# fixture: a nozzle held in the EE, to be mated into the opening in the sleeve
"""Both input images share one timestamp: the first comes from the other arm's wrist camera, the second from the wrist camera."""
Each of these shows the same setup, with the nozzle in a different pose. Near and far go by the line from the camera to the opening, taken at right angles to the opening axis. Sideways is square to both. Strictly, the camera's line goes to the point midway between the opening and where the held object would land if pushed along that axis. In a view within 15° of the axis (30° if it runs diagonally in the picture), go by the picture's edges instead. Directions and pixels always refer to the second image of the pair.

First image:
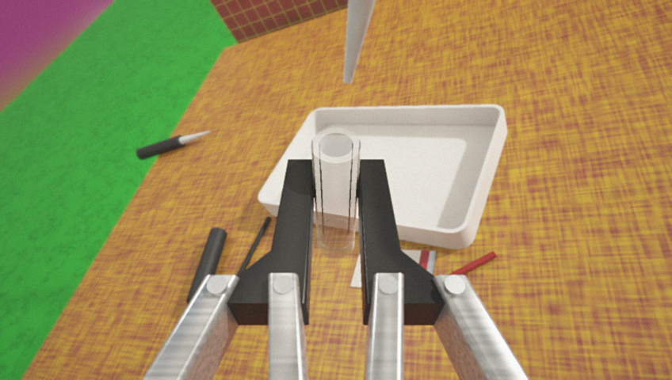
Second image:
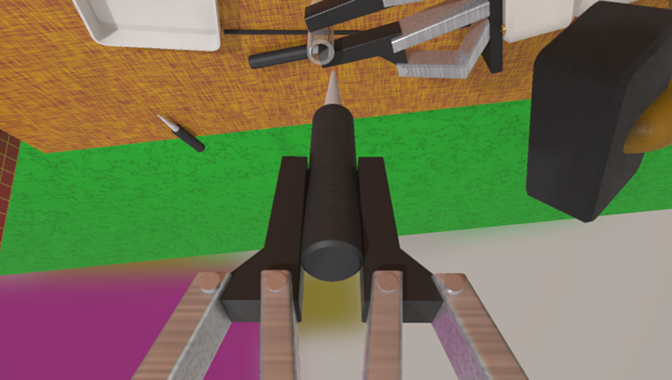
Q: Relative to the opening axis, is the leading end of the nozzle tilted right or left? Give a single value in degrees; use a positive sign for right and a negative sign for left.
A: 1
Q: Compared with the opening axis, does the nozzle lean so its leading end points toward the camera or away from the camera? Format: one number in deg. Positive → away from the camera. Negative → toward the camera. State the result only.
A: 7
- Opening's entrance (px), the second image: (320, 52)

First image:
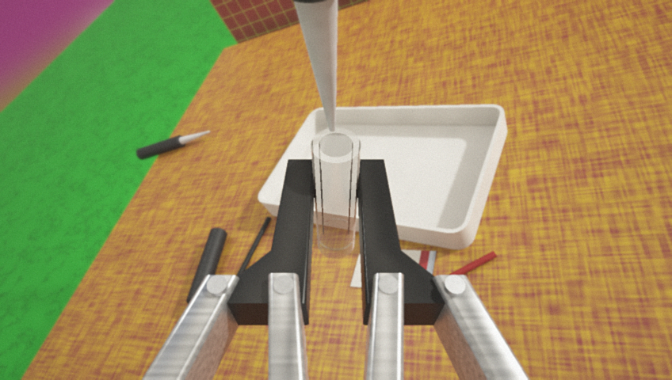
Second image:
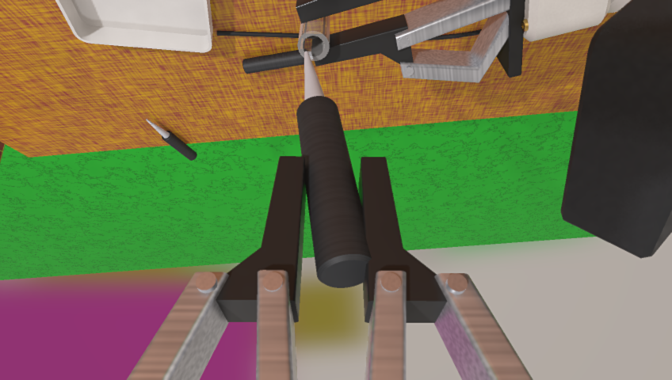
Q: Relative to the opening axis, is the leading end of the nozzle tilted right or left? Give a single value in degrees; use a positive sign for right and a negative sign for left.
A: -8
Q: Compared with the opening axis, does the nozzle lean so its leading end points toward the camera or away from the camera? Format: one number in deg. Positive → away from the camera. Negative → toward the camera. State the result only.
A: -1
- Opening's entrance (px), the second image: (313, 46)

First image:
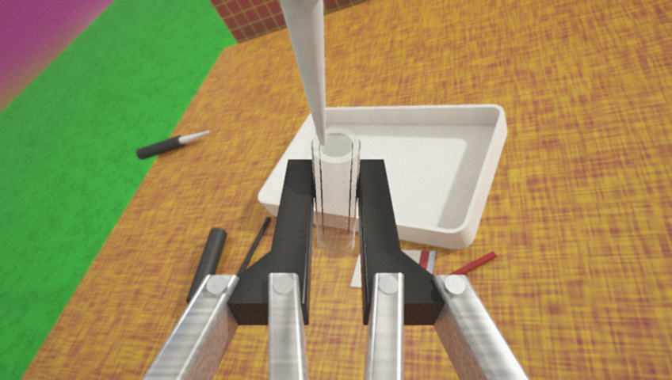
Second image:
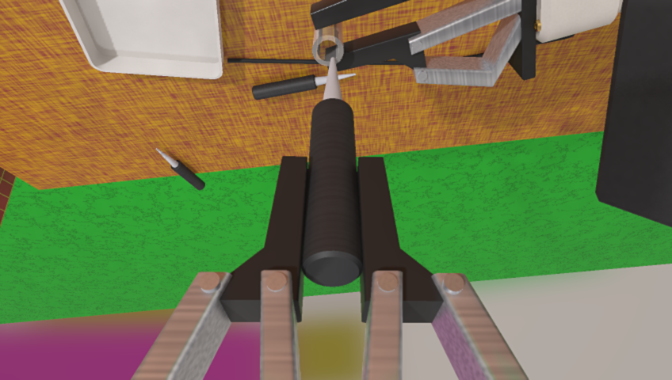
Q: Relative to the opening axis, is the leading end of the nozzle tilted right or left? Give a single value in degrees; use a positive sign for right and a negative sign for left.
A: 0
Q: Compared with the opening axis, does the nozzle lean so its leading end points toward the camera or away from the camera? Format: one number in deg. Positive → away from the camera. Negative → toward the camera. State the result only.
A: -5
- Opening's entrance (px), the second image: (327, 50)

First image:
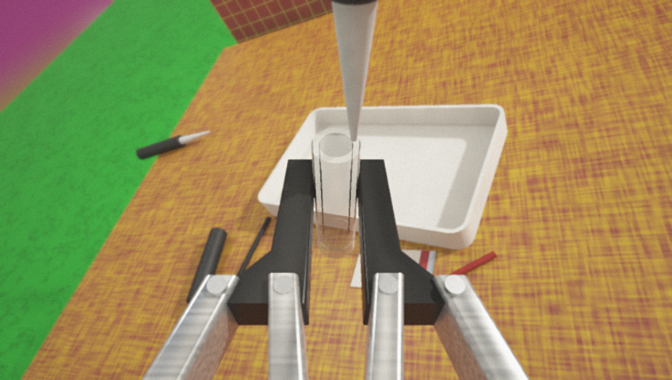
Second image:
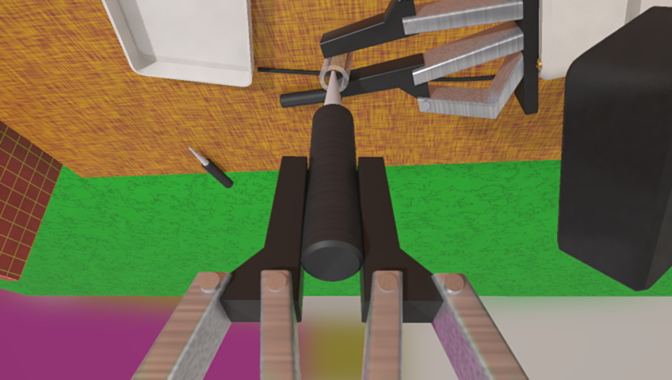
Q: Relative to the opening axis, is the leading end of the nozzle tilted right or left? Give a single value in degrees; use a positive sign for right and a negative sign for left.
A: -6
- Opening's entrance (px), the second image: (333, 79)

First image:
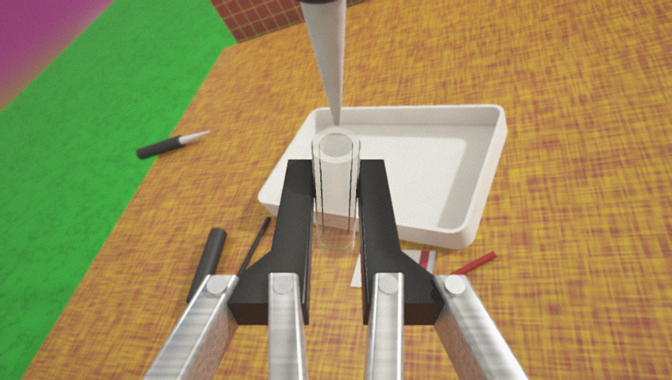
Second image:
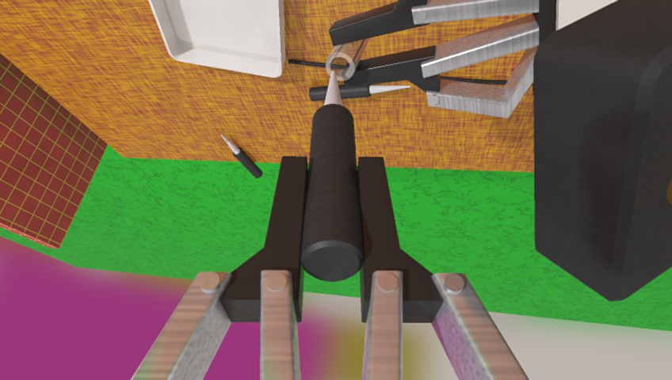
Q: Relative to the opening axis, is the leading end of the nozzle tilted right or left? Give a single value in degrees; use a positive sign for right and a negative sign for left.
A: -12
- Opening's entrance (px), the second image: (340, 67)

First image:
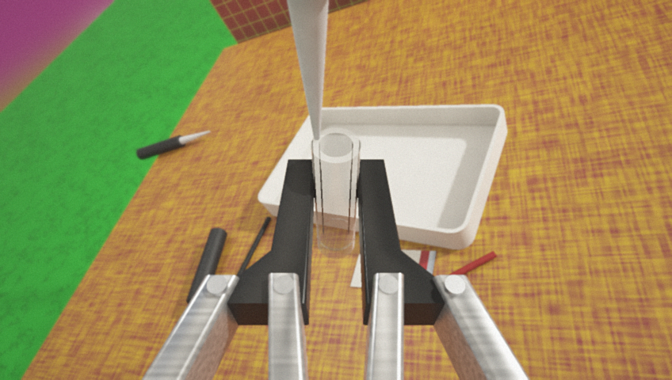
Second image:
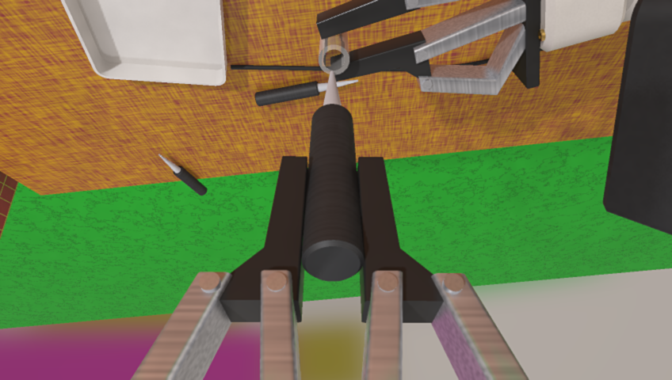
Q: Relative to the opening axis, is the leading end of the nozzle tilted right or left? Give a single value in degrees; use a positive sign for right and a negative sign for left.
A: 0
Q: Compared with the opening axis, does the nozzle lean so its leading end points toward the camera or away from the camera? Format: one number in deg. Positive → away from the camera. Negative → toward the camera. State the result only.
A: -1
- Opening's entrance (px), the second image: (333, 60)
